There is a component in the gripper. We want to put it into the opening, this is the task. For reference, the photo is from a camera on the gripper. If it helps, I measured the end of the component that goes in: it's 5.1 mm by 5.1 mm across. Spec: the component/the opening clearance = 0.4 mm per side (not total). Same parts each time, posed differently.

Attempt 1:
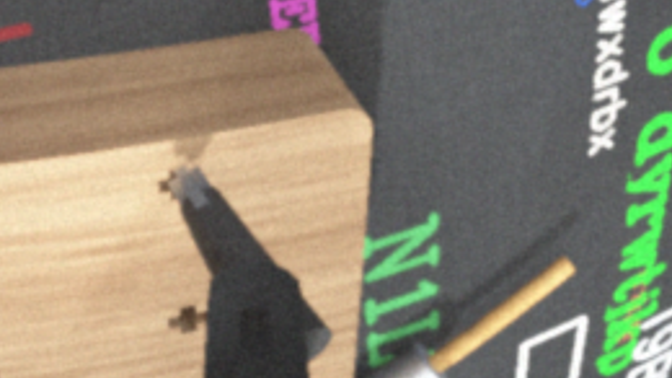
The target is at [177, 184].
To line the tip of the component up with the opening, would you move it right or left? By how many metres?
Left, 0.0013 m
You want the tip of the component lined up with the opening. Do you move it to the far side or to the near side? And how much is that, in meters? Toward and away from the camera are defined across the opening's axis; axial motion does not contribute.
Far side, 0.0033 m
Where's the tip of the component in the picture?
[184, 177]
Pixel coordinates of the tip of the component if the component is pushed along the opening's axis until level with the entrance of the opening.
[180, 165]
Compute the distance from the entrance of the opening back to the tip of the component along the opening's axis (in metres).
0.0029 m

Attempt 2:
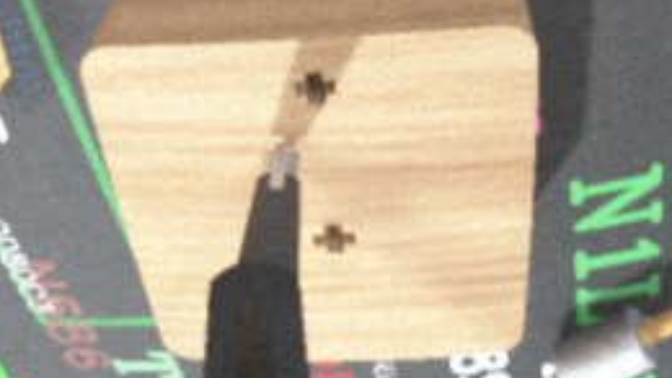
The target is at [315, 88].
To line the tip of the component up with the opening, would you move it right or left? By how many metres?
Right, 0.0033 m
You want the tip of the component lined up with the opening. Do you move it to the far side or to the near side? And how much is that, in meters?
Near side, 0.0109 m
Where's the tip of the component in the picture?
[282, 154]
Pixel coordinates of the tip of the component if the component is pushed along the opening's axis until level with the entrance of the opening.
[283, 144]
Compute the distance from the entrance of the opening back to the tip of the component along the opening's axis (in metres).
0.0022 m
